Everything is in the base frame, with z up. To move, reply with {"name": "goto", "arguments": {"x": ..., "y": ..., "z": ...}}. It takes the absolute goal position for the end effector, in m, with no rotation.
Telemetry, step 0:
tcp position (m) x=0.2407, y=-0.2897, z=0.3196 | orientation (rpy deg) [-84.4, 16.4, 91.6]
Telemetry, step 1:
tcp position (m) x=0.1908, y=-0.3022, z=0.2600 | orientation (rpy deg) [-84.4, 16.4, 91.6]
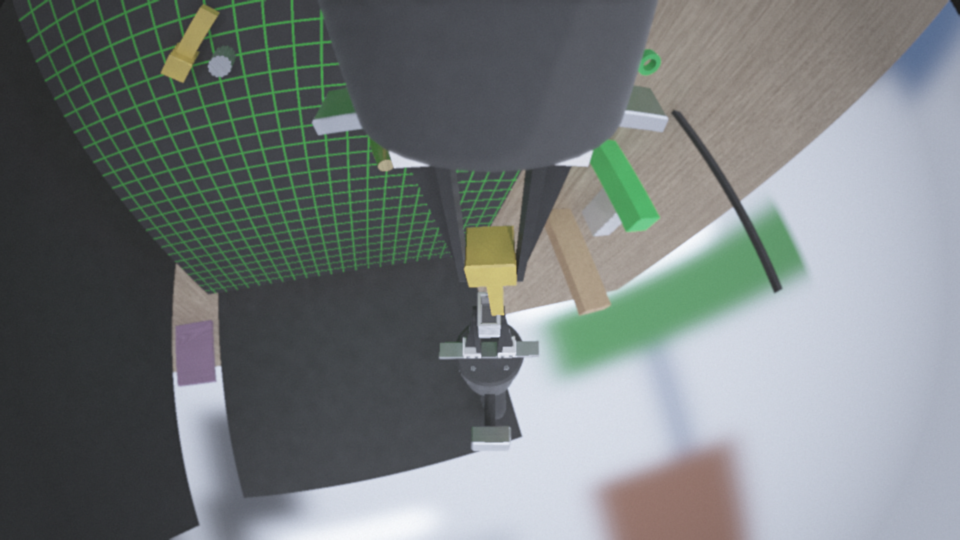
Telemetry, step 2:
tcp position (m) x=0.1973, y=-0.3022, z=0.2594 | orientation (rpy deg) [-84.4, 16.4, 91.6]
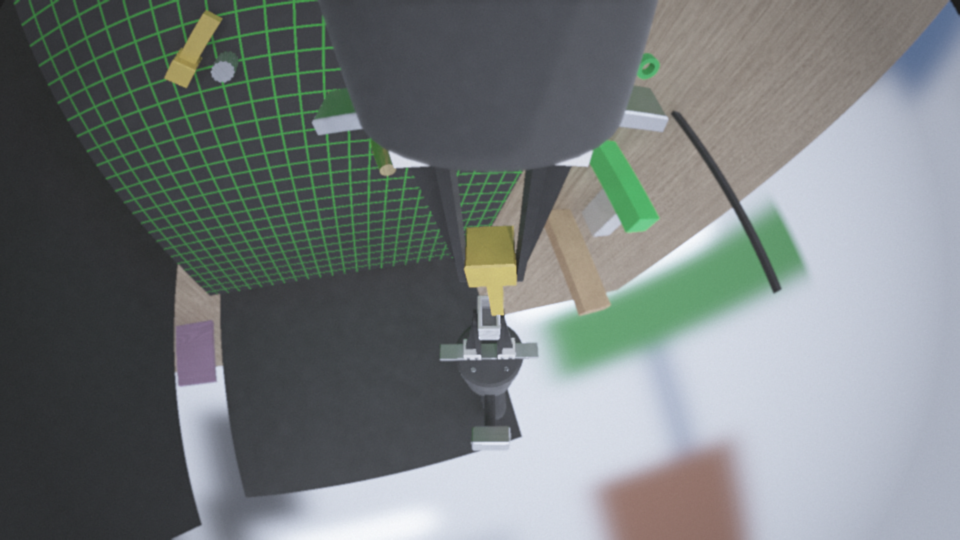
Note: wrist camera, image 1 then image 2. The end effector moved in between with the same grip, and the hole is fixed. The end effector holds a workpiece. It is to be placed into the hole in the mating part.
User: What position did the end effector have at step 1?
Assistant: x=0.1908, y=-0.3022, z=0.2600
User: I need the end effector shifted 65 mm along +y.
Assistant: {"name": "goto", "arguments": {"x": 0.1973, "y": -0.2372, "z": 0.2594}}
